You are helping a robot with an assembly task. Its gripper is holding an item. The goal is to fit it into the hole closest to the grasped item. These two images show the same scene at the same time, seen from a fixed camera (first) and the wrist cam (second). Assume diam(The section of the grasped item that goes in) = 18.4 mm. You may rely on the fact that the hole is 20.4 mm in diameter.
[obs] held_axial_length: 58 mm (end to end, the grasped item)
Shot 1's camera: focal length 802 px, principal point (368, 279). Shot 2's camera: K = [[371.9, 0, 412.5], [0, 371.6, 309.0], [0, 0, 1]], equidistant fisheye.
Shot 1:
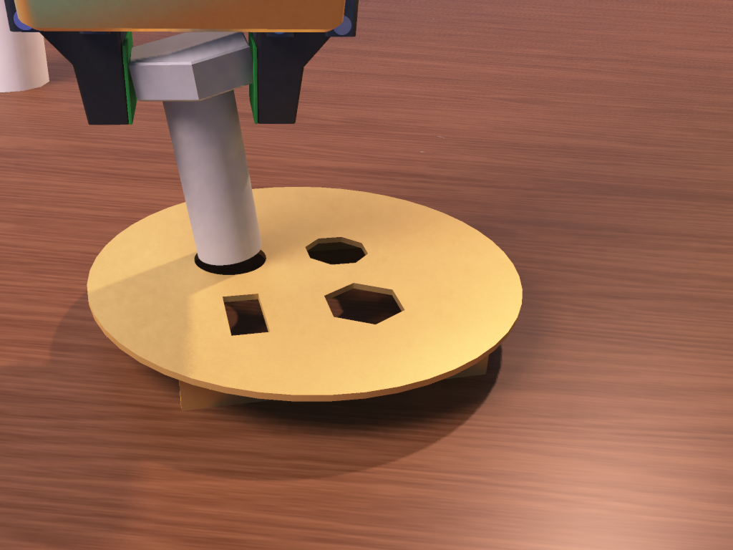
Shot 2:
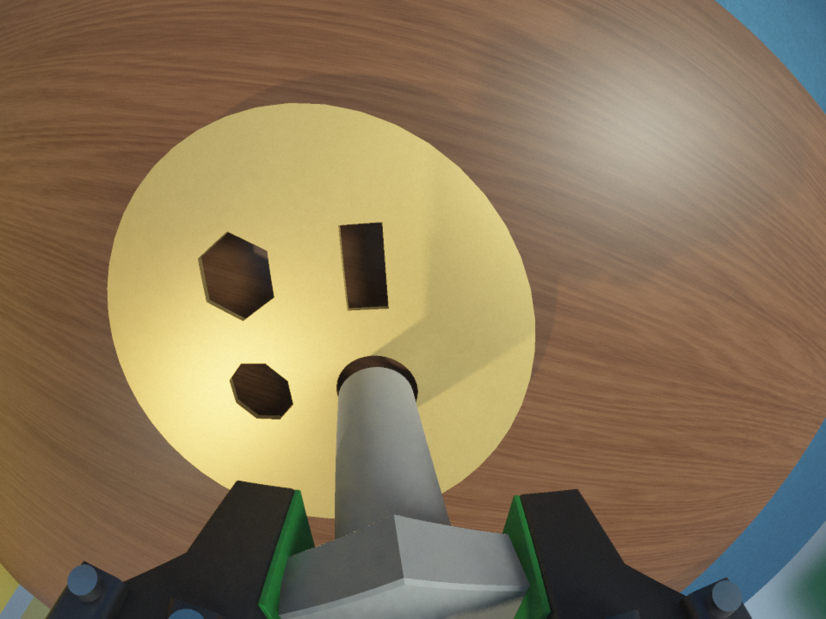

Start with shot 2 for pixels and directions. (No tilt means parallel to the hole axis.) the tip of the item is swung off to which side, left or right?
left
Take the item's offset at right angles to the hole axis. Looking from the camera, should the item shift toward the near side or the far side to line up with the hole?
Near side
